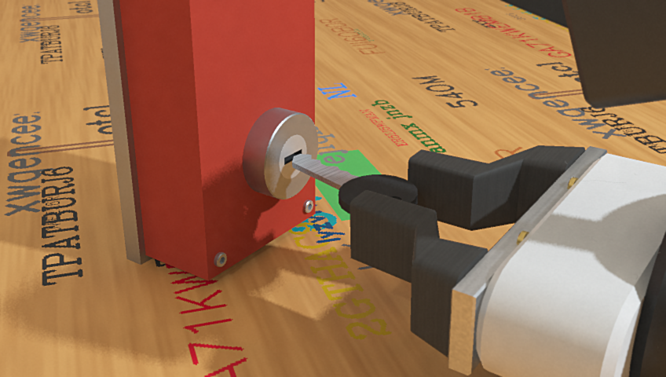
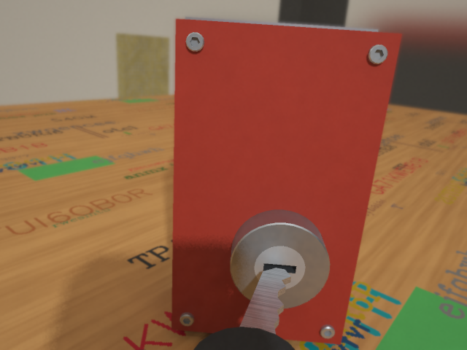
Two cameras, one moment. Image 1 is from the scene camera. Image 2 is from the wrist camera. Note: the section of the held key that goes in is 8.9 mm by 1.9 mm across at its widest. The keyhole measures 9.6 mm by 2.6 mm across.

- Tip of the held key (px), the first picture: (297, 157)
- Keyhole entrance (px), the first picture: (293, 156)
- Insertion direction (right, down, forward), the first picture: [-0.82, -0.24, 0.52]
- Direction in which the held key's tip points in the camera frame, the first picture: [-0.65, -0.32, 0.69]
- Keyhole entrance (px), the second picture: (279, 268)
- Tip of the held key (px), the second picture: (280, 271)
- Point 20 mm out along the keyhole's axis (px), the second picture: (285, 314)
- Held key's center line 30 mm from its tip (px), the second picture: (255, 344)
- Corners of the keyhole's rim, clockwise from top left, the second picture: (263, 263), (296, 266), (295, 273), (263, 270)
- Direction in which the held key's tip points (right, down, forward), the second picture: [0.29, -0.29, 0.91]
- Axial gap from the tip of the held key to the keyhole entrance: 2 mm
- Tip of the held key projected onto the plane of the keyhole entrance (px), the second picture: (279, 268)
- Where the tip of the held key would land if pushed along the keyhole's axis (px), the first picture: (293, 156)

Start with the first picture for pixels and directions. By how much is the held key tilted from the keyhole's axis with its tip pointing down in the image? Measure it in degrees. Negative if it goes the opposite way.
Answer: -7

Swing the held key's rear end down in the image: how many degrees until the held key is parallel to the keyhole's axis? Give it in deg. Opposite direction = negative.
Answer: -7

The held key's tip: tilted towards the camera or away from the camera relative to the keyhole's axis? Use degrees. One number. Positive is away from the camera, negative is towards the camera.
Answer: 13

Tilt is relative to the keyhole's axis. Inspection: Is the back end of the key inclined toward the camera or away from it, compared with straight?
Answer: The back end is inclined 13° toward the camera.

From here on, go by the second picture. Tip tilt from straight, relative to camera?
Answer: 3° away from the camera.

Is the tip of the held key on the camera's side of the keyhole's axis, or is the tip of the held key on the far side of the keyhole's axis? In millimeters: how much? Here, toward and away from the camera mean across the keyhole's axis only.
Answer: 0 mm
